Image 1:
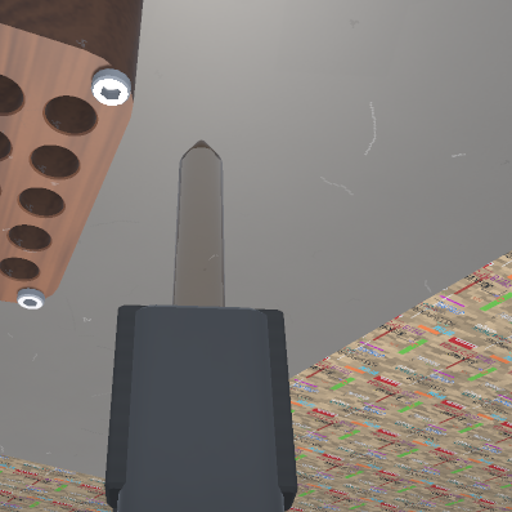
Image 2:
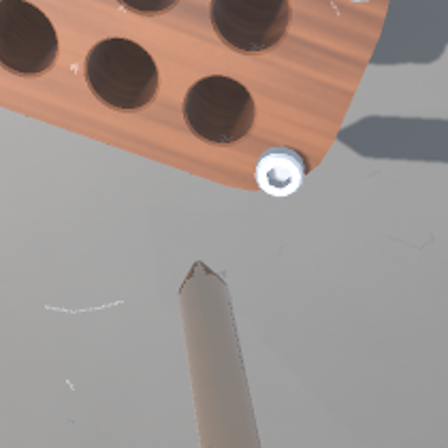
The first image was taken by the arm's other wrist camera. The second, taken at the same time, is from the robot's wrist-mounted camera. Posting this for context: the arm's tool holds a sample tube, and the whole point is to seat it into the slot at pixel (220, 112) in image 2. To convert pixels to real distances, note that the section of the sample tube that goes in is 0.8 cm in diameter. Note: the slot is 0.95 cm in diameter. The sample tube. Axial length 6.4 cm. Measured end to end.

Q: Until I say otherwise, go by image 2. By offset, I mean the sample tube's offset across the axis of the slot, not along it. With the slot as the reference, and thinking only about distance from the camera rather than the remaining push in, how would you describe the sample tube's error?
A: Further from the camera than the target
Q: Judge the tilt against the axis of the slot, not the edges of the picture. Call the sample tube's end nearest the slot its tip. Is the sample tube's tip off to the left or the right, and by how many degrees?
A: The left, 14°
